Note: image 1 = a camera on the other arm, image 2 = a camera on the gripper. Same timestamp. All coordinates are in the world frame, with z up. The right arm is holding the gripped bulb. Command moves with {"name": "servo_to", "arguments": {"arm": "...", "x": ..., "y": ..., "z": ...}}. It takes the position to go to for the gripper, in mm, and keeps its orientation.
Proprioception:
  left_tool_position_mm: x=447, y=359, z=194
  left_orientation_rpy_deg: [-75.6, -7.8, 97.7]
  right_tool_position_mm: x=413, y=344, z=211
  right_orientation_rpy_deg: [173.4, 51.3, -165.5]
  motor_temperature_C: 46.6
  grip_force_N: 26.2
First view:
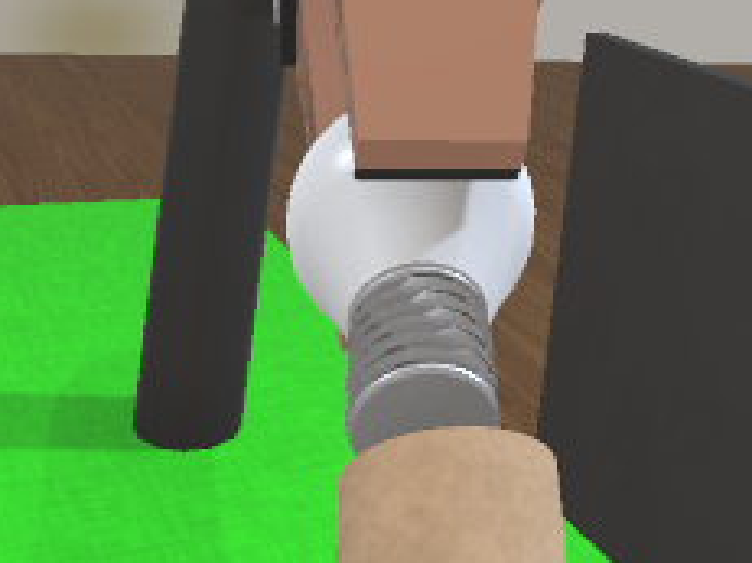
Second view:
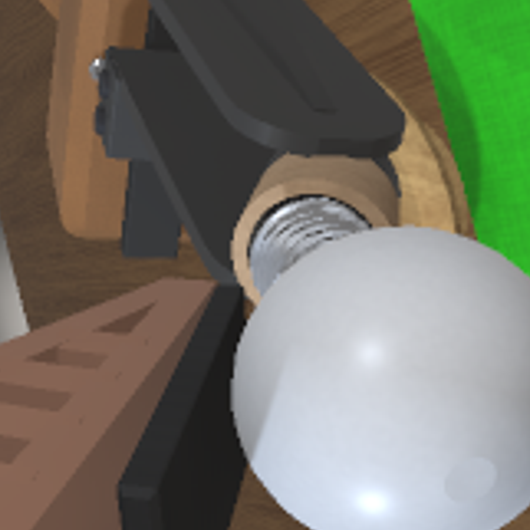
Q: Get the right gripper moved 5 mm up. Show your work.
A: Now at x=413, y=344, z=211
Move by x=0, y=0, z=5
x: 413 + 0 = 413
y: 344 + 0 = 344
z: 211 + 5 = 216
Answer: {"name": "servo_to", "arguments": {"arm": "right", "x": 413, "y": 344, "z": 216}}
